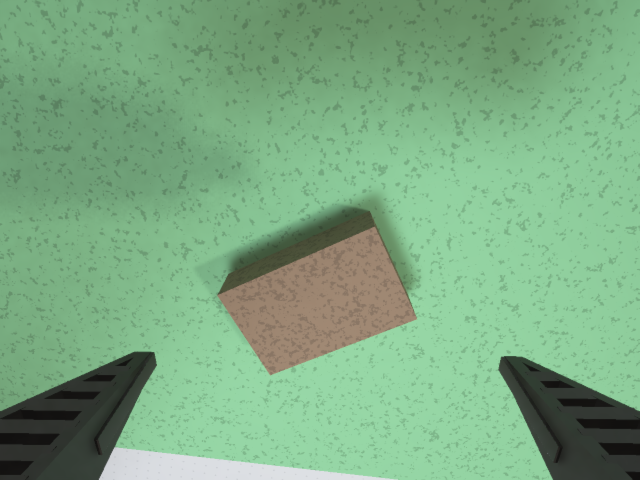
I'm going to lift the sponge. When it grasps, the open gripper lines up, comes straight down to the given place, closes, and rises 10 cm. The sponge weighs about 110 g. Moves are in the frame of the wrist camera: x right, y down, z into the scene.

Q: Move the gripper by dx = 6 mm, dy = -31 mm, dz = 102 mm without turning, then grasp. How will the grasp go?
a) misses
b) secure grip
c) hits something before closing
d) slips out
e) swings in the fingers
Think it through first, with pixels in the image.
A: Open fingertips: [248, 242] and [422, 243]
Their height above the table: 11 mm
Way in: clear.
The fingers overlap it by 14 mm from their tips.
They meet a corner or a slope.
That's too steep for friction to hold.
Answer: d
